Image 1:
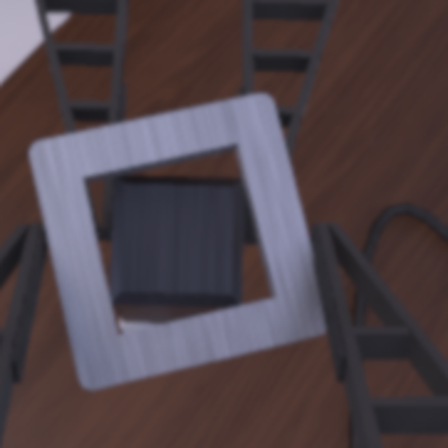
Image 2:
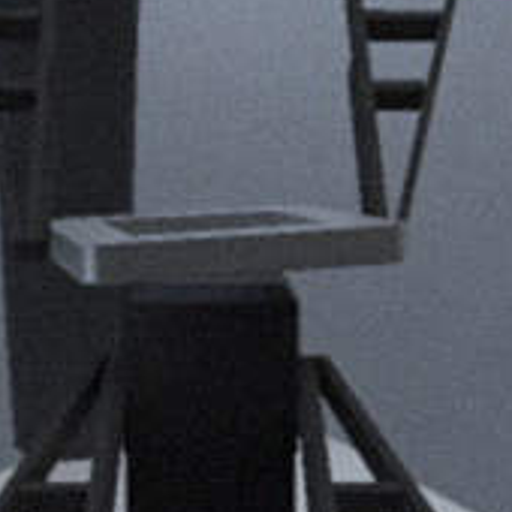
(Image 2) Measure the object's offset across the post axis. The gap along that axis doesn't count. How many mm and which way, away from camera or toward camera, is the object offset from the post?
0.8 mm away from the camera.

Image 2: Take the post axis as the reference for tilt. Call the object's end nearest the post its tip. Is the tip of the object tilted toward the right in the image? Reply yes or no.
yes

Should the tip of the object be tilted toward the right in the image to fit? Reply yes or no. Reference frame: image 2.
no
